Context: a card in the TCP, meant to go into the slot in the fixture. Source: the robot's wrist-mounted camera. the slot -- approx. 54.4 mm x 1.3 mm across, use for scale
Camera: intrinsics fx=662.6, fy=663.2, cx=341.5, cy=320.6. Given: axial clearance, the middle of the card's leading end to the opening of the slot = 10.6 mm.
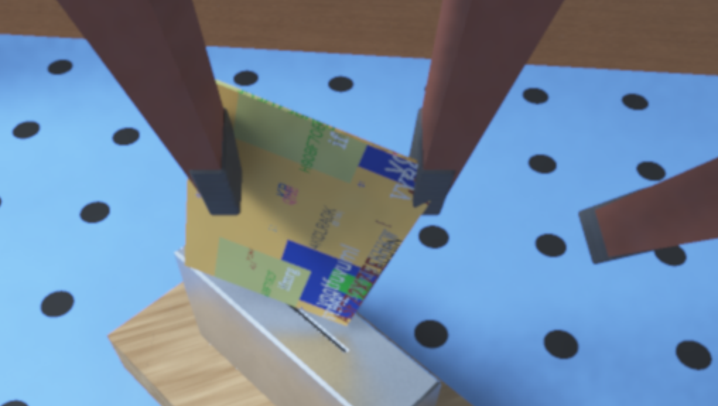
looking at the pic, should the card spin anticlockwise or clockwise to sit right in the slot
clockwise
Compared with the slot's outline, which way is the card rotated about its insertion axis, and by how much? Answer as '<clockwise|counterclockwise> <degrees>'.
counterclockwise 29
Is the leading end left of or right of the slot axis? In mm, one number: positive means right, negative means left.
-6.3
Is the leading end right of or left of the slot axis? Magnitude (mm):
6.3 mm left
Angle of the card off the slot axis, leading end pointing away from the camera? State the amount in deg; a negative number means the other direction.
14
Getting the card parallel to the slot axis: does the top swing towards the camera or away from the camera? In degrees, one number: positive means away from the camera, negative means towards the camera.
14
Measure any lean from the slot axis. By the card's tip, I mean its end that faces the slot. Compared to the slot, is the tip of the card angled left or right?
Left.
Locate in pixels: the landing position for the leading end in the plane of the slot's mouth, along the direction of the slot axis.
(269, 314)
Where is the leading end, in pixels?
(266, 295)
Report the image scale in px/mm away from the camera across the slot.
2.5
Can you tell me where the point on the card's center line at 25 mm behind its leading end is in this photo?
(278, 260)
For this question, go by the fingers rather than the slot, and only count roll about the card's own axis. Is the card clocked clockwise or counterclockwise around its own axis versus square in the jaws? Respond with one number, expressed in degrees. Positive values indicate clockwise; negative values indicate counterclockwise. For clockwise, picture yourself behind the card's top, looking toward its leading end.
17
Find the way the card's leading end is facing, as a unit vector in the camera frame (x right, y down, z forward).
[-0.23, 0.36, 0.91]
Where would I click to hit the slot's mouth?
(287, 301)
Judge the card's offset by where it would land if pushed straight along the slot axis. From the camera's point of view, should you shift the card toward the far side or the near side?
The far side
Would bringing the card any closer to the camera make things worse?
Yes
